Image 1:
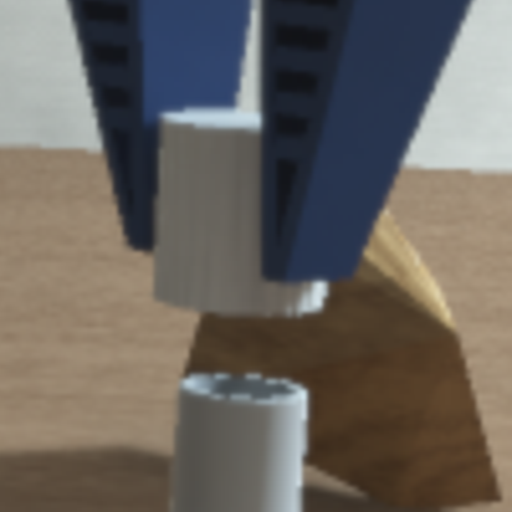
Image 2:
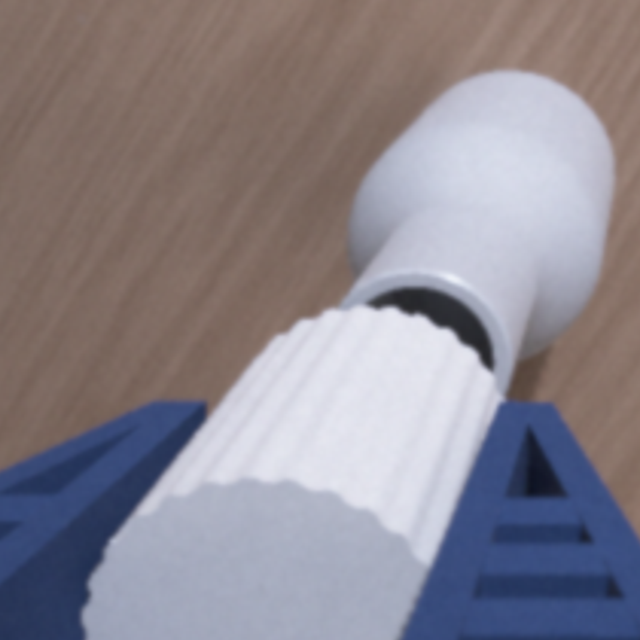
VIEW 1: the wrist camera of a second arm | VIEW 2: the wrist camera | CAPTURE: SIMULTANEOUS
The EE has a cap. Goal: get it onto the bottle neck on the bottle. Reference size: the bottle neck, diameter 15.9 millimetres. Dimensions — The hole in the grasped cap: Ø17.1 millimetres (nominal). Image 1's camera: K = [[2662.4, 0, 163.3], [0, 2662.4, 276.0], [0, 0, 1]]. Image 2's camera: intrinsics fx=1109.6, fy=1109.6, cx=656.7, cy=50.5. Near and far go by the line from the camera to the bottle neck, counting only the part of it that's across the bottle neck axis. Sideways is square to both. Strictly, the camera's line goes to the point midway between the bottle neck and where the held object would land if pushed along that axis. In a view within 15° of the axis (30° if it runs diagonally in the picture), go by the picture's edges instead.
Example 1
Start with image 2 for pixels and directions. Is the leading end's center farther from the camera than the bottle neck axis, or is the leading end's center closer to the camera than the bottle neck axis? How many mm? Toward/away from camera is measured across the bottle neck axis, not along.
farther, 1.4 mm
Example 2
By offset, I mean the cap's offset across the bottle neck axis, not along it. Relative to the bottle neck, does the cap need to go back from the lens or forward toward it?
Forward toward the lens, 1.4 mm.
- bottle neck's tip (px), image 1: (243, 387)
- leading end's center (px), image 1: (237, 300)
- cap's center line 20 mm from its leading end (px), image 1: (247, 137)
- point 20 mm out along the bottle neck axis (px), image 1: (255, 225)
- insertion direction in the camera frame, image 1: [-0.07, 0.99, 0.15]
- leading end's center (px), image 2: (373, 436)
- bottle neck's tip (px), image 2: (417, 359)
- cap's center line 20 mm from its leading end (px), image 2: (281, 621)
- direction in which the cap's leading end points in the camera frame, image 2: [0.01, -0.19, 0.98]
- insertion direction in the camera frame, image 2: [0.01, -0.17, 0.99]
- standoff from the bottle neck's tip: 10.7 mm
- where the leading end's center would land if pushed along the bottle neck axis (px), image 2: (406, 371)
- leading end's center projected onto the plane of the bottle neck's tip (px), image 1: (231, 386)
